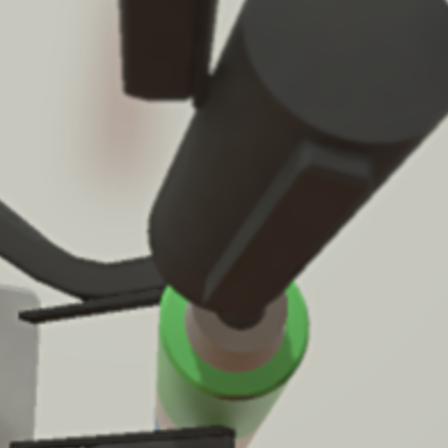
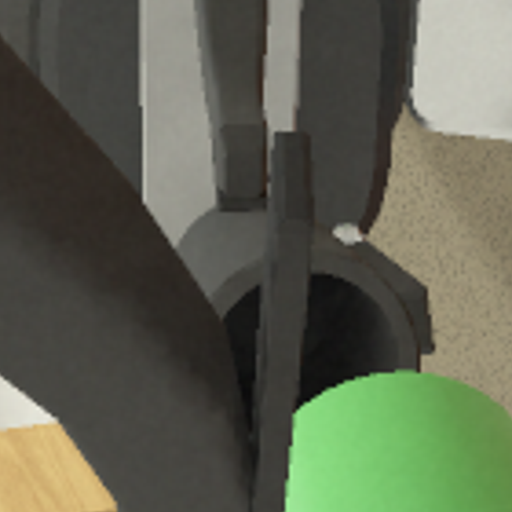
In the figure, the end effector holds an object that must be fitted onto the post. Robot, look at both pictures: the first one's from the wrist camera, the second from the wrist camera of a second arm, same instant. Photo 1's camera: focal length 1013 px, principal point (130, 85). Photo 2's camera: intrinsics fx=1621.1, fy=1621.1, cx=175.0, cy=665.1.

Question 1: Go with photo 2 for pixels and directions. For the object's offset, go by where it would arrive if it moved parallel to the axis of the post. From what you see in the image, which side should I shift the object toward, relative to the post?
The right
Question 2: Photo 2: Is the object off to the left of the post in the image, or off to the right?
It's off to the left.
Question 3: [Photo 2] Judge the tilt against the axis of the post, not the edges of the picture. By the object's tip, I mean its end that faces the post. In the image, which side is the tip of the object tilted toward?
Right
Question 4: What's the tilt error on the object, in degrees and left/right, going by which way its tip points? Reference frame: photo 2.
4.6° right
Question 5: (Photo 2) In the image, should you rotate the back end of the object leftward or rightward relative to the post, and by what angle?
Rightward, 4.6°
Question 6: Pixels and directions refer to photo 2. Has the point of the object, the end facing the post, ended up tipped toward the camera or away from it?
Toward the camera
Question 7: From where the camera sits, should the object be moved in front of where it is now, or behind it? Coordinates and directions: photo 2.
behind
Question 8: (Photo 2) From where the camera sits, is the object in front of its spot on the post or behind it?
in front
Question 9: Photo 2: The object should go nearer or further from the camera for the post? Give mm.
Further, 3.2 mm.
